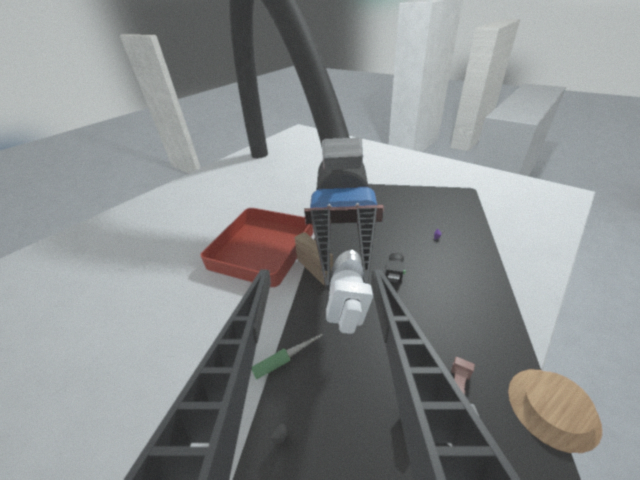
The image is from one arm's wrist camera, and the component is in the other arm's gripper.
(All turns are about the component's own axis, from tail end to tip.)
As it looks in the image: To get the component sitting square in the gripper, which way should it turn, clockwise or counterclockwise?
counterclockwise
